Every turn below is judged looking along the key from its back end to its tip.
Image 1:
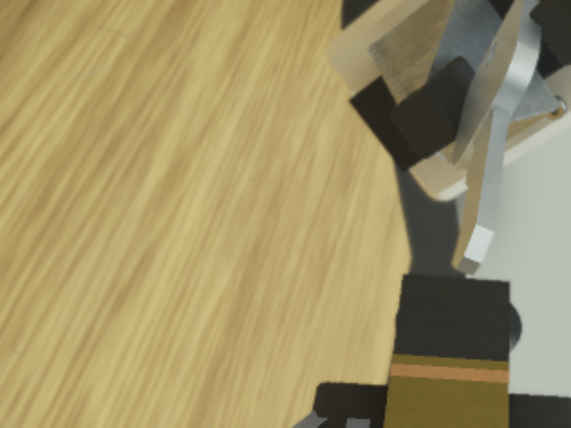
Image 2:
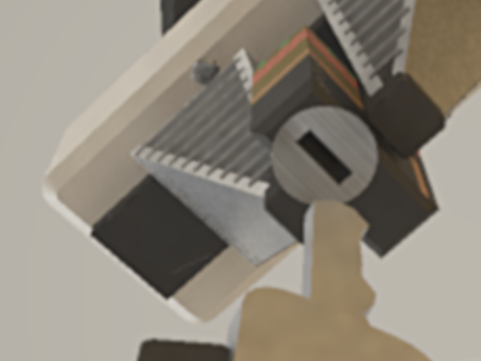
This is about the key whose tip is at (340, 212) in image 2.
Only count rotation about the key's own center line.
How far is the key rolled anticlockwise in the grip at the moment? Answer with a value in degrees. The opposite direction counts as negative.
-23
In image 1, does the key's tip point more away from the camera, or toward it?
Toward
